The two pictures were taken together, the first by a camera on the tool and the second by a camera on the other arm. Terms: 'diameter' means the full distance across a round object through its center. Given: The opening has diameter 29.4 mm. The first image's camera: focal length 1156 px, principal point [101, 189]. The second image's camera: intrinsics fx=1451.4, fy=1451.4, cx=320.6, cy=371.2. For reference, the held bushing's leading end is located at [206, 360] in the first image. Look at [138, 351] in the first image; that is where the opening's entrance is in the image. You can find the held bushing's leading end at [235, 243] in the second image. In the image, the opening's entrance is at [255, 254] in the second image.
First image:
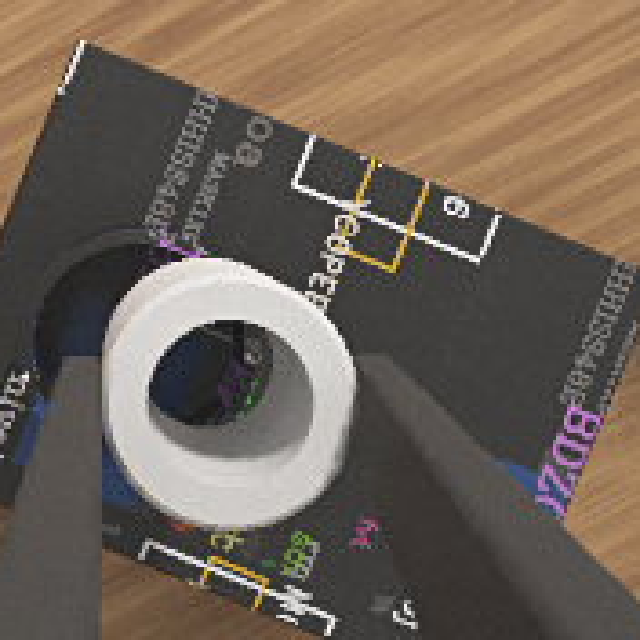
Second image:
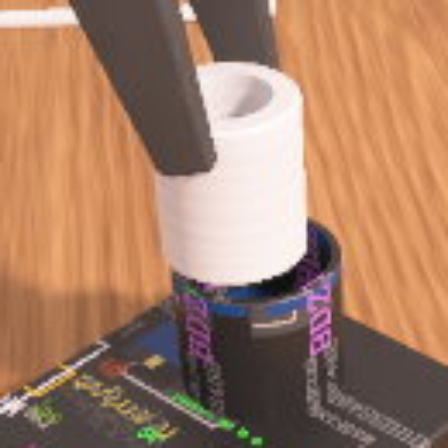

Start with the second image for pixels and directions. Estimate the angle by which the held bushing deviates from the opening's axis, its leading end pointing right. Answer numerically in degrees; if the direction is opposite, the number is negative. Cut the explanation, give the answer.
0
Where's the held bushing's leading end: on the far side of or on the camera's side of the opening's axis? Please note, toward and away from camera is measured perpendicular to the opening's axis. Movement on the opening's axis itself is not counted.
camera's side
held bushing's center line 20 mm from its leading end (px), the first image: [220, 386]
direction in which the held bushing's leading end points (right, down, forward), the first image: [0.01, 0.00, 1.00]
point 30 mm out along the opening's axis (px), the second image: [245, 115]
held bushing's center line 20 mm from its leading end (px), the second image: [227, 148]
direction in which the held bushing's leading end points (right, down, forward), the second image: [0.03, 0.78, 0.62]
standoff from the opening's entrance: 8 mm
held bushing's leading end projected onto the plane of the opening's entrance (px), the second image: [237, 278]
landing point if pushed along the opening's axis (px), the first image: [201, 352]
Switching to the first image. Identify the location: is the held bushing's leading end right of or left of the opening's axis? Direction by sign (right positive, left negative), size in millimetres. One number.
9
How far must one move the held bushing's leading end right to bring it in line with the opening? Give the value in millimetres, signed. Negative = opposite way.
-9
